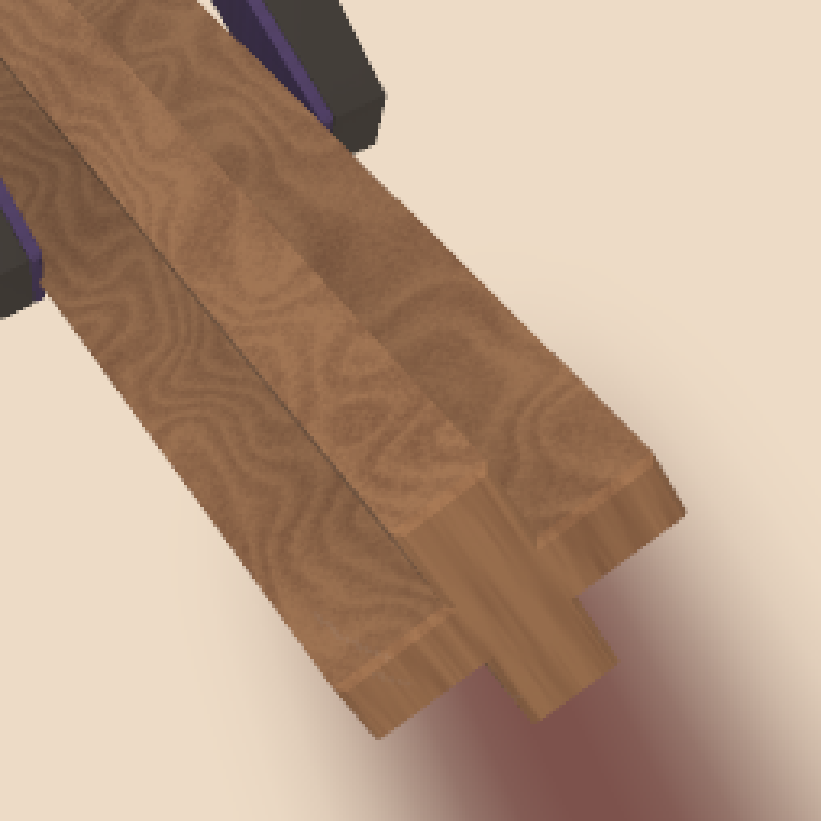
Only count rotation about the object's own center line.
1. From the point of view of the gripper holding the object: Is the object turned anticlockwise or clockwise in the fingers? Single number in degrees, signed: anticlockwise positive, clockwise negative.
-17
